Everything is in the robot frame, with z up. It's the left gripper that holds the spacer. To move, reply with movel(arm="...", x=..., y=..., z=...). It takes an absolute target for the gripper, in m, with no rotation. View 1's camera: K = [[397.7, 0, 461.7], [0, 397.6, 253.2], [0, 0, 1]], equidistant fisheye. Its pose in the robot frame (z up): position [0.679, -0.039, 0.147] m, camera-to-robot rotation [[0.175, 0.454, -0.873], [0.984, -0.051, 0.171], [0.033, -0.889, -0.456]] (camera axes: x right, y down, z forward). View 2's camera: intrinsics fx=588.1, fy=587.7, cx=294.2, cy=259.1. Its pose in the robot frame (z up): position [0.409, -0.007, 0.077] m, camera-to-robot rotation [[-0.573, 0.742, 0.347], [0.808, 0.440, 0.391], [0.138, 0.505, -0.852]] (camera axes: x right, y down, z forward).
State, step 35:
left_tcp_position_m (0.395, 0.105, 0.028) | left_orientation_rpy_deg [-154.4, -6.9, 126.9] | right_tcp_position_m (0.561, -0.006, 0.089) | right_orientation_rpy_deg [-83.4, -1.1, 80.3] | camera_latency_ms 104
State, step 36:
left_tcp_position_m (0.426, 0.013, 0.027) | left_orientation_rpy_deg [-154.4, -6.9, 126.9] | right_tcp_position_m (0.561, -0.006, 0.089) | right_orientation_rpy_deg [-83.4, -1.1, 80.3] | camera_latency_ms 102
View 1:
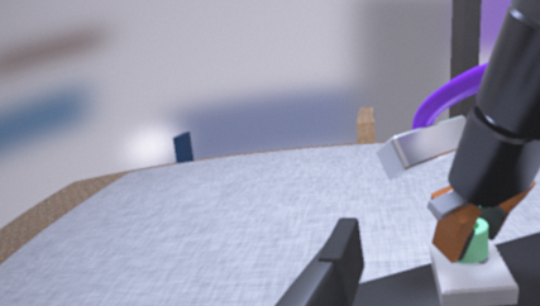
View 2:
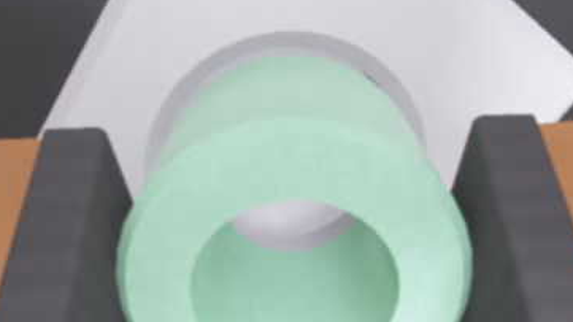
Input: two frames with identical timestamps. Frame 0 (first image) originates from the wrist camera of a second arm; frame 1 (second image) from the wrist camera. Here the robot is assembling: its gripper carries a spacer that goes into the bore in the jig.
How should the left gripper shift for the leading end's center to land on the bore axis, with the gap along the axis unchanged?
movel(arm="left", x=0.426, y=0.013, z=0.027)

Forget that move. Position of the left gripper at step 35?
(0.395, 0.105, 0.028)
